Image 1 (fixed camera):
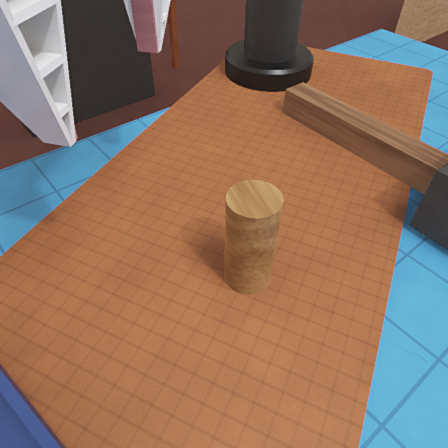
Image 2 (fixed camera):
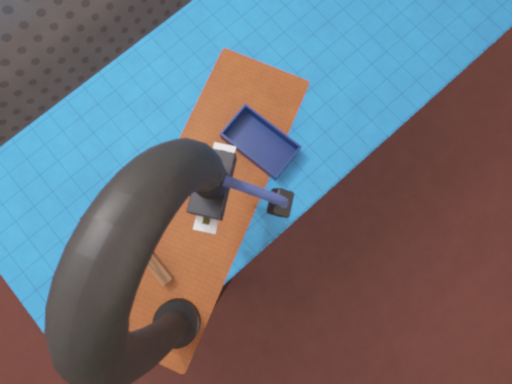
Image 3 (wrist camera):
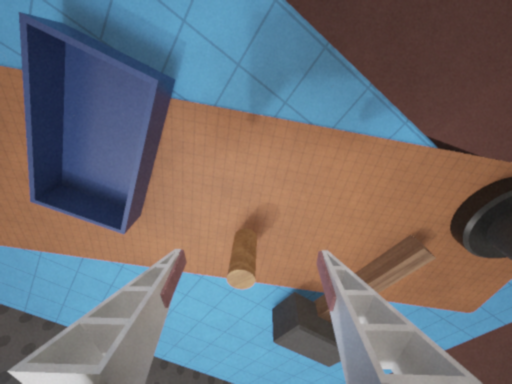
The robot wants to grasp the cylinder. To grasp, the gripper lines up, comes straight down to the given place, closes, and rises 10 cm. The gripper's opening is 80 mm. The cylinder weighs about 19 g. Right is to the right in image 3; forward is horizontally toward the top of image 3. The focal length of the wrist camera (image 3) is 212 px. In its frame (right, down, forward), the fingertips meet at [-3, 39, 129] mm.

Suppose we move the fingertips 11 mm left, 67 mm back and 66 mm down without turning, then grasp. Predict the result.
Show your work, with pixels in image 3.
Open fingertips: [206, 255] and [283, 256]
Their height above the table: 30 mm
Way in: clear.
The fingers overlap it by 28 mm from their tips.
Width at the pads: 26 mm
Once gripped, the pads press on it head-on.
Weight: about 19 g
Center of mass: [243, 256], 2 mm horizontally from the middle of where it's gripped
The pads can hold that.
Answer: It's held firmly, and lifts cleanly.

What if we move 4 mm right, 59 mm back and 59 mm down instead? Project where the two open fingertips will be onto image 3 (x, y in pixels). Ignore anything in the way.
[218, 254] and [299, 255]
